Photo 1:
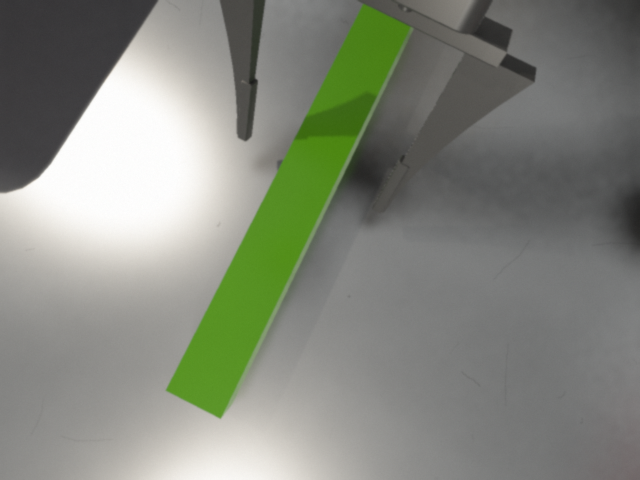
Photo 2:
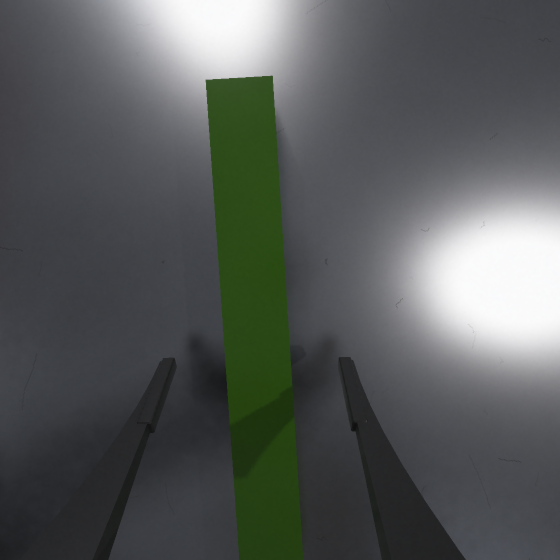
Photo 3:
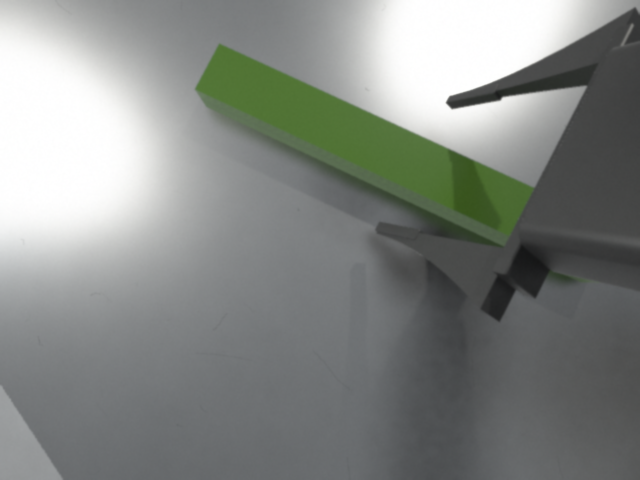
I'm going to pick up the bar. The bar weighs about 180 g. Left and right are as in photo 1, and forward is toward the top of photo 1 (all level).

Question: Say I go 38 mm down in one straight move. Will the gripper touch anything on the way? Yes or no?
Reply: Yes
